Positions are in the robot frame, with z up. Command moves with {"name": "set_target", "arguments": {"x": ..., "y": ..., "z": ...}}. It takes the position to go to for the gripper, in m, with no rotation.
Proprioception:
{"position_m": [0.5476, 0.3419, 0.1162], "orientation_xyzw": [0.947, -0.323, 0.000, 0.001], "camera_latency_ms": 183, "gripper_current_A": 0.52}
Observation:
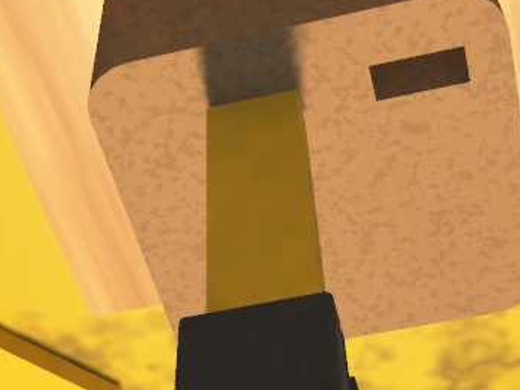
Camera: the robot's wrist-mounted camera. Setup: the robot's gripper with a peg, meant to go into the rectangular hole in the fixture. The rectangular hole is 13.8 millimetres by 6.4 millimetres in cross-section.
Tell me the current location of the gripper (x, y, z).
[0.5476, 0.3419, 0.1162]

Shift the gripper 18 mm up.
{"name": "set_target", "arguments": {"x": 0.5476, "y": 0.3419, "z": 0.1342}}

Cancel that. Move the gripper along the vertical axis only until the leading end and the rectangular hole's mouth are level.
{"name": "set_target", "arguments": {"x": 0.5476, "y": 0.3419, "z": 0.1151}}
